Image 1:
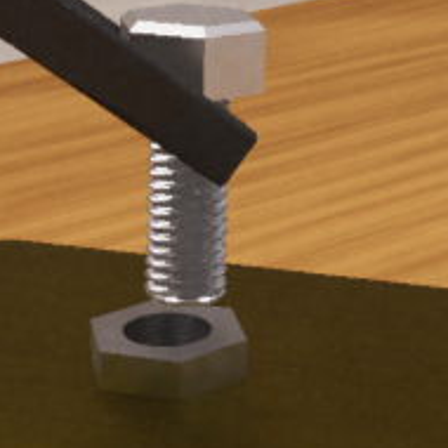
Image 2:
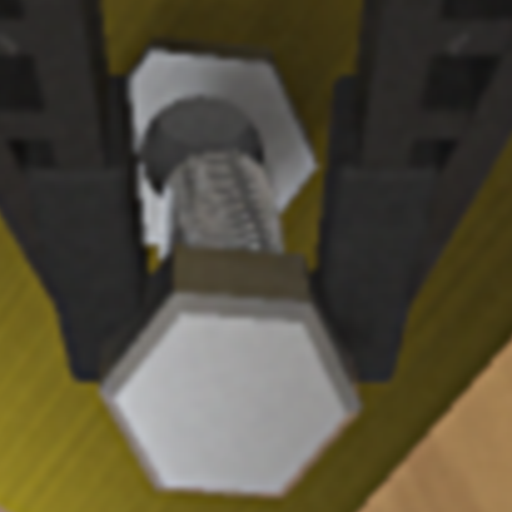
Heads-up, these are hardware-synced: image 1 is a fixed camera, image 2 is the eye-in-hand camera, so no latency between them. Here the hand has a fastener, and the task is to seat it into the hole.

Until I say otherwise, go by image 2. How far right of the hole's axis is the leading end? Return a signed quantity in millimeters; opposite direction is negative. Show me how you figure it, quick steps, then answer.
Leading end at (218, 200), hole at (201, 155)
Gap along the axis ≈ 3.7 mm
Pushed straight in, it lands at (219, 184)
Its miss has a component of 19.3 px right
Scale that way ≈ 11.31 px/mm
Offset = 19.3 / 11.31 = 1.7 mm
Answer: 1.7
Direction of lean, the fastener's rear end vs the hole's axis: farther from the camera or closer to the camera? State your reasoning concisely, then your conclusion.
If it were straight, the fastener would be seen about 21° from end-on
It's seen about 24° from end-on
Its rear end leans 24 - 21 = 3° farther from the camera, so its leading end points closer to the camera
Answer: farther
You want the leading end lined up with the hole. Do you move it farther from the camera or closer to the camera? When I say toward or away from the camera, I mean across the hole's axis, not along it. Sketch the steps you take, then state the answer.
Image 2: leading end at (218, 200), hole at (201, 155)
Image 1: leading end at (185, 293), hole at (167, 329)
Let g be the gap along the axis, d the offset away from image 2's camera, and s the offset to the right in image 2
s ≈ 1.7 mm
In image 2 it looks 3.7 mm out along the axis: 0.33 g + 0.94 d - 0.02 s = 3.7
In image 1 it looks 4.3 mm out along the axis: 0.92 g + 0.07 d + 0.37 s = 4.3
Solving: g = 3.8 mm, d = 2.6 mm
Answer: closer
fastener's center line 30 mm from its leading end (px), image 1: (191, 48)
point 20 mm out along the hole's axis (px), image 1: (162, 171)
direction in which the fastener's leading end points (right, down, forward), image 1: [-0.02, 0.95, 0.32]
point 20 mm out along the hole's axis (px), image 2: (196, 242)
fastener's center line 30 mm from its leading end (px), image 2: (229, 376)
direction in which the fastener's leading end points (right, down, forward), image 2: [-0.03, -0.49, 0.87]
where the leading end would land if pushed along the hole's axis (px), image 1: (185, 321)
